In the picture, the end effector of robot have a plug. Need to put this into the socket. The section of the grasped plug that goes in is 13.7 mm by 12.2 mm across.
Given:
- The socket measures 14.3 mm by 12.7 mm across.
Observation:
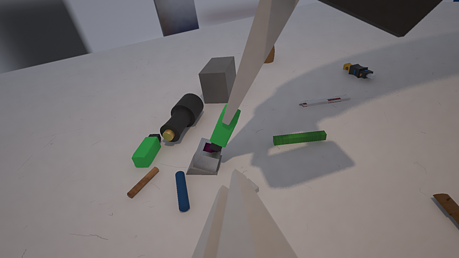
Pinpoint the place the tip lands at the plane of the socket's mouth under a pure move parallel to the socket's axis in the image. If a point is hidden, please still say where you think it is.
[215, 147]
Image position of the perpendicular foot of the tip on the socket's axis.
[210, 146]
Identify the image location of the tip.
[215, 146]
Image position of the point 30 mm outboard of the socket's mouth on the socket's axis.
[215, 126]
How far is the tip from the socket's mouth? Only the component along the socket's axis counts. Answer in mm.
1.7 mm
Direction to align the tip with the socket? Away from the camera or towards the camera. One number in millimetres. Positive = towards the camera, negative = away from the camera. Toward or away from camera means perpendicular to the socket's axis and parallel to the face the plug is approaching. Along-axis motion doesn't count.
2.2
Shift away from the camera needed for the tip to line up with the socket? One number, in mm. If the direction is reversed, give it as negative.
-2.2
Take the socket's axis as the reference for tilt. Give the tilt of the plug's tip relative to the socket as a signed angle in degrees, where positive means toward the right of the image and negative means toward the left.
-8°
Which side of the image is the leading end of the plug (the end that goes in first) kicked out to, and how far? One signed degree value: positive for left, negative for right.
8°
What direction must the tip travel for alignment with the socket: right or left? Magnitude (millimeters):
5.8 mm left
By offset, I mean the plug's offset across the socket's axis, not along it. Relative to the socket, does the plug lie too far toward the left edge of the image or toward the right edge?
It lies too far toward the right edge.
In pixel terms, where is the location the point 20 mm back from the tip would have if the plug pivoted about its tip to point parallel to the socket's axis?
[219, 132]
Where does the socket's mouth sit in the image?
[210, 148]
